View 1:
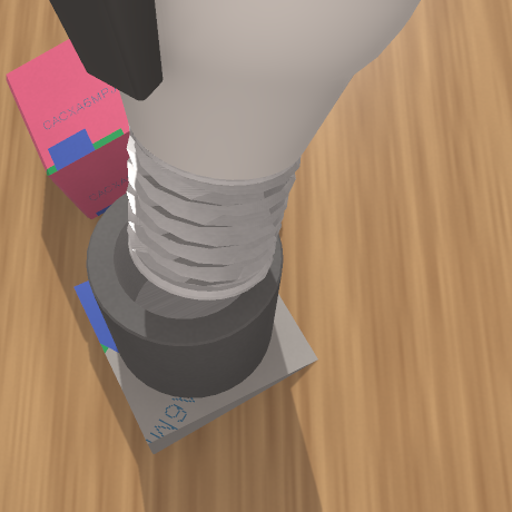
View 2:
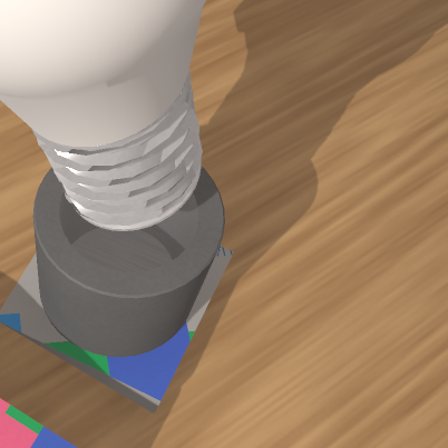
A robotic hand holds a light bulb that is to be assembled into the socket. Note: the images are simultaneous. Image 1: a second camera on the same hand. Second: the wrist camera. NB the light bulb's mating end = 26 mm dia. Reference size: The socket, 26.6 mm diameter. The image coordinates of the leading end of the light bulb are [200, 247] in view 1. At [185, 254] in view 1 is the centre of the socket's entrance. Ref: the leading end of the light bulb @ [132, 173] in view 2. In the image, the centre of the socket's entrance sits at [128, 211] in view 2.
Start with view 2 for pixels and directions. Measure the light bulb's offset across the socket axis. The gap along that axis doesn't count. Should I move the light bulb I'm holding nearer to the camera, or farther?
I should move it nearer.

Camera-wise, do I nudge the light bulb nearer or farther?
nearer

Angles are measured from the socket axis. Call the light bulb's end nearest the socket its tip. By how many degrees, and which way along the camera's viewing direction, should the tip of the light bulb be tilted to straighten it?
4° toward the camera

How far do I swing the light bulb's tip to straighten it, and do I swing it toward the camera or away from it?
4°, toward the camera

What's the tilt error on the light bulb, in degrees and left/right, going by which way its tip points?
16° right

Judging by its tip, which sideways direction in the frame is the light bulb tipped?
Right
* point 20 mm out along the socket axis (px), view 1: [177, 189]
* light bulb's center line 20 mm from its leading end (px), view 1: [214, 154]
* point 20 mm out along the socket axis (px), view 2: [140, 142]
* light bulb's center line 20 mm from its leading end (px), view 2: [109, 100]
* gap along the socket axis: 6.4 mm
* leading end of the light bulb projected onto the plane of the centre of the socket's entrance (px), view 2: [128, 193]
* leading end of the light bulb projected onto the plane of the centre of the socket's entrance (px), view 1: [201, 265]

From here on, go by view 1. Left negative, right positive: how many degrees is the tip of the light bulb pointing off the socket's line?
-9°
